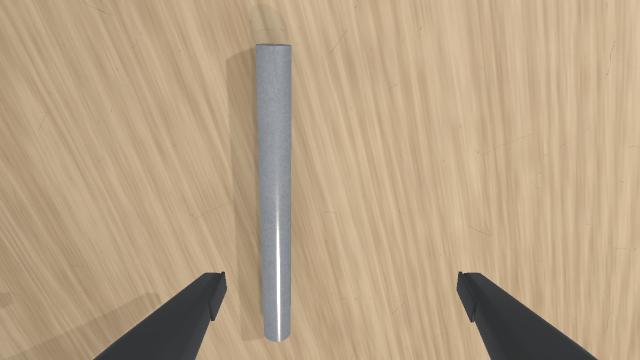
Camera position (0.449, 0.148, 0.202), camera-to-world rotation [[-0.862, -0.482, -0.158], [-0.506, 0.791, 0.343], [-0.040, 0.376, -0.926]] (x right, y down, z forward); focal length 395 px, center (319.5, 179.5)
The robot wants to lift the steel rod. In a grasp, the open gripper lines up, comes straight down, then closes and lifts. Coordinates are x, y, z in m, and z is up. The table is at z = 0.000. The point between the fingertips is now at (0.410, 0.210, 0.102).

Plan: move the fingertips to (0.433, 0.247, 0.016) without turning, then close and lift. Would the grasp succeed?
No.
